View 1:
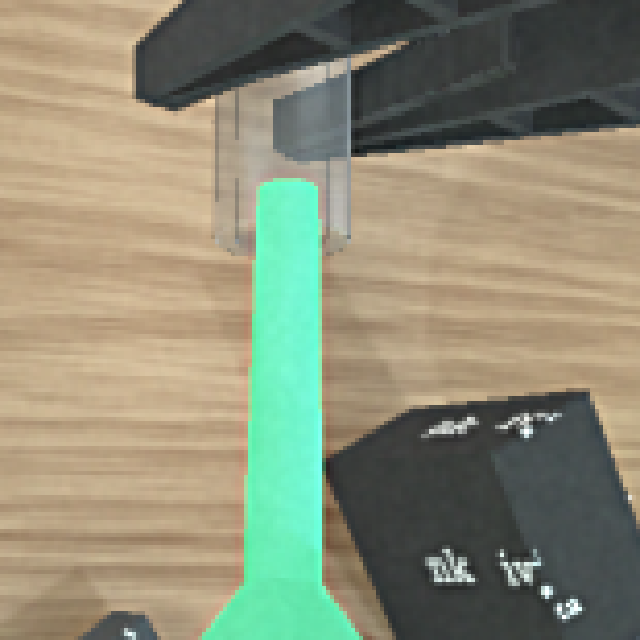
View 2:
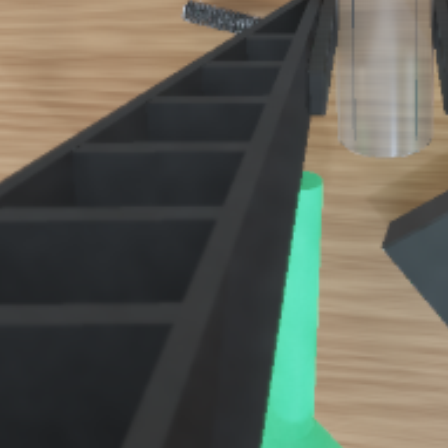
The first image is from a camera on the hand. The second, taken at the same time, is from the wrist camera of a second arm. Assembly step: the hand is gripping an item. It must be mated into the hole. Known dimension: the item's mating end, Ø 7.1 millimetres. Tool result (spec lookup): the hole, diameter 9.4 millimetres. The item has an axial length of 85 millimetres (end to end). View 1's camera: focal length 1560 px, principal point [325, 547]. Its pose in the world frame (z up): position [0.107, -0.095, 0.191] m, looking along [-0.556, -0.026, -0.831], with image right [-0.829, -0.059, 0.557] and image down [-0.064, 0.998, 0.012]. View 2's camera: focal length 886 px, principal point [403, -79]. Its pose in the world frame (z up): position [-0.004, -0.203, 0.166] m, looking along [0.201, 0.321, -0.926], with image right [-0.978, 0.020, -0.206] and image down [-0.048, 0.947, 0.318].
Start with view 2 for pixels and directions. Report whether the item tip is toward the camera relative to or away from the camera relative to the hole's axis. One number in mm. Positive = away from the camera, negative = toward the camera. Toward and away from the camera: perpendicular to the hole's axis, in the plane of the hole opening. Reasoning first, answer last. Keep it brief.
View 2: tip at [302, 180], hole at [385, 136]
View 1: tip at [288, 192], hole at [281, 241]
Let g be the gap along the axis, d the offset away from view 2's camera, and s the offset to the right in view 2
s ≈ -11.9 mm
In view 2 it looks 5.7 mm out along the axis: 0.89 g - 0.45 d - 0.02 s = 5.7
In view 1 it looks 0.6 mm across the axis (right is positive): -0.75 d + 0.67 s = 0.6
Solving: g = 0.4 mm, d = -11.4 mm
So: -11.4
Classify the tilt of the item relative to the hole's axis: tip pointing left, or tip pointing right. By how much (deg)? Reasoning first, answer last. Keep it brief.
Tip at [302, 180]
30 mm back along its center line: [291, 379]
If it were straight, that would be at [307, 370]
The difference has a component of 15.6 px left
At about 7.08 px/mm, that's 15.6 / 7.08 = 2.2 mm
Its back end leans asin(2.2 / 30) = 4° that way, so its tip points right
So: right, 4°
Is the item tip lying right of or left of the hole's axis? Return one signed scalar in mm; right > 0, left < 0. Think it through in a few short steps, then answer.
Tip at [302, 180], hole at [385, 136]
Gap along the axis ≈ 0.4 mm
Pushed straight in, it lands at [302, 177]
Its miss has a component of 83.7 px left
Scale that way ≈ 7.05 px/mm
Offset = 83.7 / 7.05 = 11.9 mm
So: -11.9
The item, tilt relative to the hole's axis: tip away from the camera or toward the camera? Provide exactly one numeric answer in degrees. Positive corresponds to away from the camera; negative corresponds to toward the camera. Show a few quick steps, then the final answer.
Tip at [302, 180]
30 mm back along its center line: [291, 379]
If it were straight, that would be at [307, 370]
The difference has a component of 8.2 px toward the camera
At about 5.08 px/mm, that's 8.2 / 5.08 = 1.6 mm
Its back end leans asin(1.6 / 30) = 3° that way, so its tip points away from the camera
So: +3
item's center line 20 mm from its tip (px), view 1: [285, 400]
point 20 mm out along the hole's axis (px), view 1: [280, 433]
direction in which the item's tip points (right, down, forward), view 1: [0.01, -0.98, 0.20]
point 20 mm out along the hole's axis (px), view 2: [385, 255]
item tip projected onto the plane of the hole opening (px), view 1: [288, 187]
